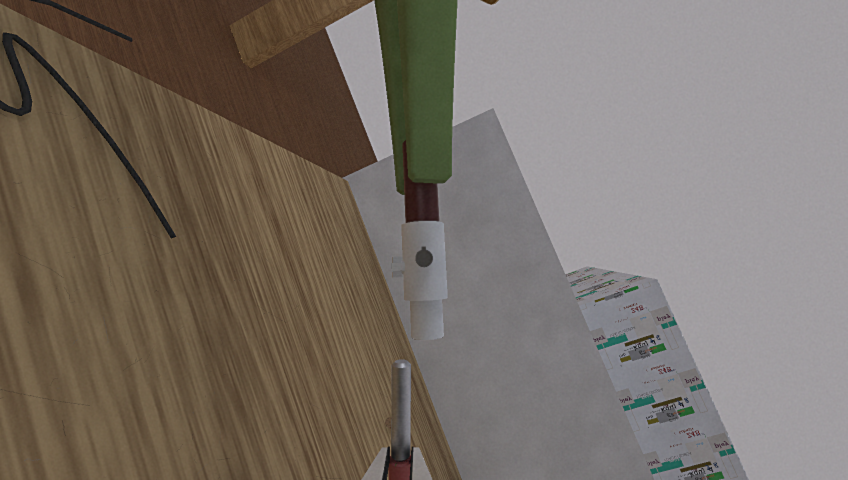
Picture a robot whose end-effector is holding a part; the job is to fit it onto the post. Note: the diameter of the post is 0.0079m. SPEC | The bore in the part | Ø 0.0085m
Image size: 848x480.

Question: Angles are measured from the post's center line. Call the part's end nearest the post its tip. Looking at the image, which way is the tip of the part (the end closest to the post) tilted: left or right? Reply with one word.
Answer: right
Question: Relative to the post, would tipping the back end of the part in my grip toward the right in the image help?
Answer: Yes
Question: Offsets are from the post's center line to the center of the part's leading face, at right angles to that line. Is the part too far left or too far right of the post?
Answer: right
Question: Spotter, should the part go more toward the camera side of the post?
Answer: Yes
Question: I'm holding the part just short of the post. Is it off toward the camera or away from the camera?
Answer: It's off away from the camera.
